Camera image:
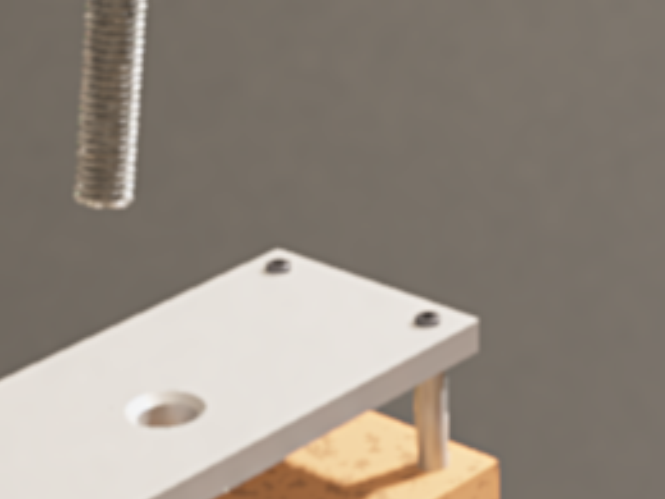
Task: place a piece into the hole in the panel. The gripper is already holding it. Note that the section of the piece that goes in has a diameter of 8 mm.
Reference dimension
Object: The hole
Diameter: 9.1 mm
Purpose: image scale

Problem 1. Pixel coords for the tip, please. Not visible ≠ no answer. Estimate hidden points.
(102, 199)
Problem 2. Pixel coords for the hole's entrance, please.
(166, 409)
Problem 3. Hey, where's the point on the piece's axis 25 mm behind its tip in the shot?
(114, 23)
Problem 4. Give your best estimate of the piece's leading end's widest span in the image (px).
56 px
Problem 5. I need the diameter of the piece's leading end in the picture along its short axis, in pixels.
17 px
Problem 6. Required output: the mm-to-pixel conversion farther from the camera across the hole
3.2
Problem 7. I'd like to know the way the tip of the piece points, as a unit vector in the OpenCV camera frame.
[-0.12, 0.94, 0.31]
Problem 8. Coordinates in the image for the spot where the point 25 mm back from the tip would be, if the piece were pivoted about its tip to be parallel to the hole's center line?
(87, 28)
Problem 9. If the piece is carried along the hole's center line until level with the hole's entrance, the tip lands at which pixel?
(123, 429)
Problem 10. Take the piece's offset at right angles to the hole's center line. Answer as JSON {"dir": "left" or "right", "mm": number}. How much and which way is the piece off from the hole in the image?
{"dir": "left", "mm": 6.3}
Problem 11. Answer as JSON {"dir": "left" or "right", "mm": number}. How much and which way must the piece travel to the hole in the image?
{"dir": "right", "mm": 6.3}
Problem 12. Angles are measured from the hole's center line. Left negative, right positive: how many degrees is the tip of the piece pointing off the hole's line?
-8°
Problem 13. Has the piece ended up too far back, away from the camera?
No
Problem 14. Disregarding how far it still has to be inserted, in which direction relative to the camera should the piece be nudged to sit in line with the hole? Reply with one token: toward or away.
away
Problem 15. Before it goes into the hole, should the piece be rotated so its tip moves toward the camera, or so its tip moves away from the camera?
It should be rotated so its tip moves away from the camera.
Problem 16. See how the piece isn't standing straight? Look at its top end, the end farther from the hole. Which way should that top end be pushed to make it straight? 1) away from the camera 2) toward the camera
2
